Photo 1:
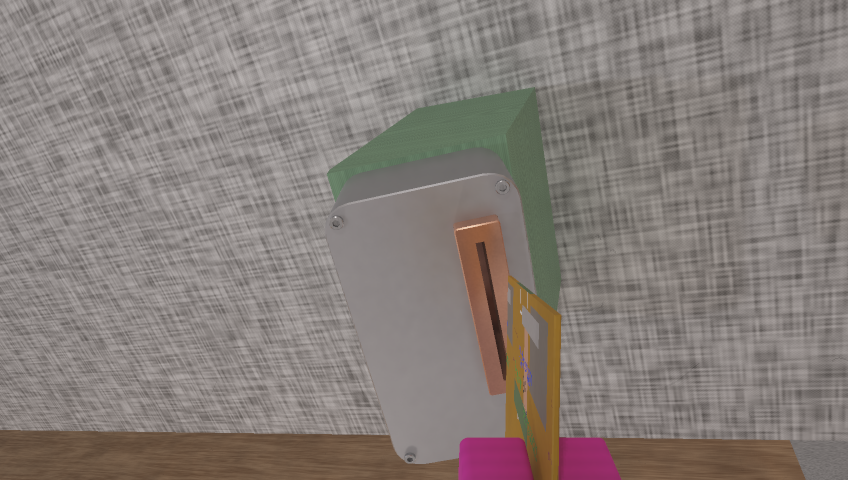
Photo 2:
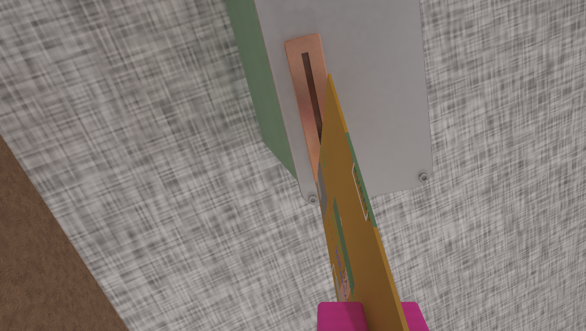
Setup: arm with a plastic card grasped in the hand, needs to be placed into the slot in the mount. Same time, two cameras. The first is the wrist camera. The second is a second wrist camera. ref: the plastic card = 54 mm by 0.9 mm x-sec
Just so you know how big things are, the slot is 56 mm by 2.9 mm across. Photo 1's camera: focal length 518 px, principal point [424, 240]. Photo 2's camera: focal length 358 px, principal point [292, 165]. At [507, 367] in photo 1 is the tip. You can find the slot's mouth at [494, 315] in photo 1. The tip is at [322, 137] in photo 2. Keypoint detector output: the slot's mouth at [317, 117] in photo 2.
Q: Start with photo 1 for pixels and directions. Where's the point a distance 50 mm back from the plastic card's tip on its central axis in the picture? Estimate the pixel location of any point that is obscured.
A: [525, 428]
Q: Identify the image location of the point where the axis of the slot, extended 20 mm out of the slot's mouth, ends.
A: [502, 349]
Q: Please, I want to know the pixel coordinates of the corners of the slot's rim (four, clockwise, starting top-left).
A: [475, 243], [484, 241], [511, 379], [503, 380]
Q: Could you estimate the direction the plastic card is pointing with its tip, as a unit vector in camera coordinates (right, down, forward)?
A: [0.09, 0.01, 1.00]
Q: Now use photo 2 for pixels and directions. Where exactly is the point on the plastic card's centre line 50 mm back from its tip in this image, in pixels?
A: [349, 260]
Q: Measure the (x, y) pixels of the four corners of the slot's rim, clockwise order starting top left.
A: [301, 53], [308, 52], [332, 172], [326, 173]
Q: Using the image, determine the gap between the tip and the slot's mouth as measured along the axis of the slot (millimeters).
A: 29.4 mm
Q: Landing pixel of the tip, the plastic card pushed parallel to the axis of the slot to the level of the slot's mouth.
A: [317, 116]
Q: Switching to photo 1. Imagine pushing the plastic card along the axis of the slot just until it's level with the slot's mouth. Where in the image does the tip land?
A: [495, 315]
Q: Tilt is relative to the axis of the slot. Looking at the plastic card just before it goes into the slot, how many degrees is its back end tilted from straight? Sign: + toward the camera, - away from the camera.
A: +24°
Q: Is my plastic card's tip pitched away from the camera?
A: Yes.
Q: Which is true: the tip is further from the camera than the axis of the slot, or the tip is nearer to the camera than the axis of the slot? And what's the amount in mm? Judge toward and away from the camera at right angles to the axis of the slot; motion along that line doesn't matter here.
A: Further, 0.1 mm
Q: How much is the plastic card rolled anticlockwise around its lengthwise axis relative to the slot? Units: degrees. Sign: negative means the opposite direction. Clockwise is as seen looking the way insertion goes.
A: -13
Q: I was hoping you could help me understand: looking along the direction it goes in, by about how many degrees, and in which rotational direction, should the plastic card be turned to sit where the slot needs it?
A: 13° counterclockwise
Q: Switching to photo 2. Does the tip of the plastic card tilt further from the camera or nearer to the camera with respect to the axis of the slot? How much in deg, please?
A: Nearer, 24°
